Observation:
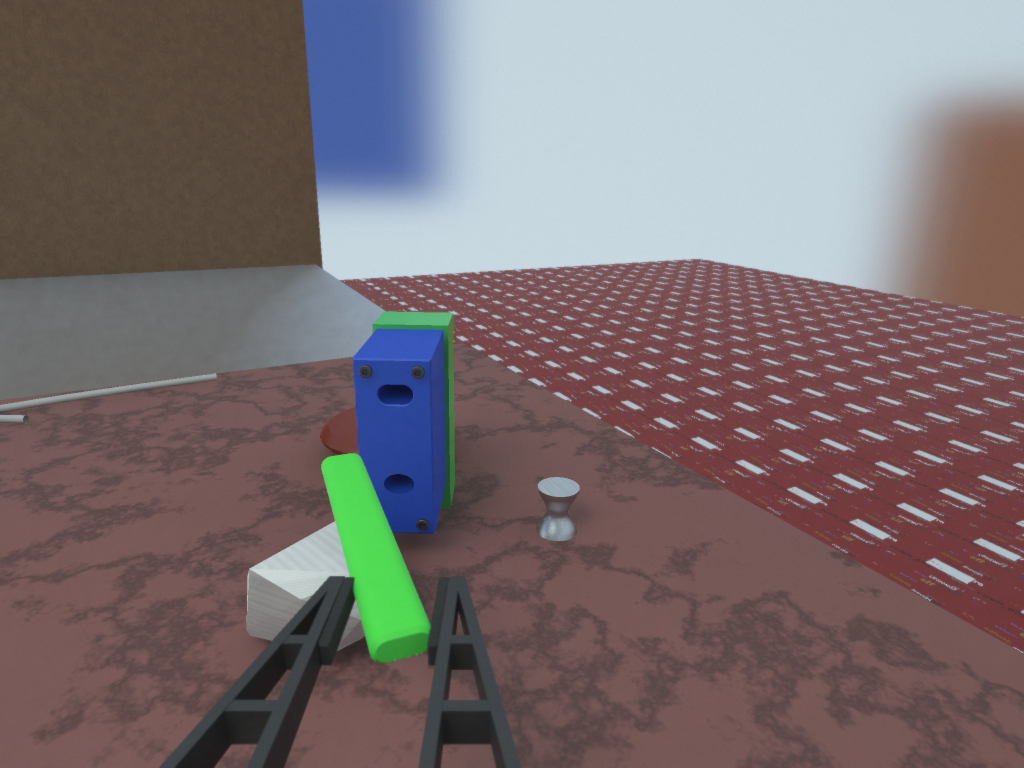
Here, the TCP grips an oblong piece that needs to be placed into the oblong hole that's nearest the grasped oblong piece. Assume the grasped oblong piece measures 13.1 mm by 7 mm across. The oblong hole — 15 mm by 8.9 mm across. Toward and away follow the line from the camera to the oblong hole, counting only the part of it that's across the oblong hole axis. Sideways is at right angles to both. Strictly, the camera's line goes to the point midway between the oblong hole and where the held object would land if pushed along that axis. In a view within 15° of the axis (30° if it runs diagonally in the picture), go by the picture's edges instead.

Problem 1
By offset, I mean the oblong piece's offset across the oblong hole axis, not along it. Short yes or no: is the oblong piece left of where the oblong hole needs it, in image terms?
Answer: Yes
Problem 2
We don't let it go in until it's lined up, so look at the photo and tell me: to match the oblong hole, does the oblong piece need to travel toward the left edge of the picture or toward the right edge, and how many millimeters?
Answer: Toward the right edge, 5 mm
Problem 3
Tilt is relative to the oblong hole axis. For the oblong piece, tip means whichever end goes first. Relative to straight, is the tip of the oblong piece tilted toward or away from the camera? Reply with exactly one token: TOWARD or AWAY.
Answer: AWAY
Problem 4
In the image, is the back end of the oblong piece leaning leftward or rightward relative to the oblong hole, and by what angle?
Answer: Rightward, 18°
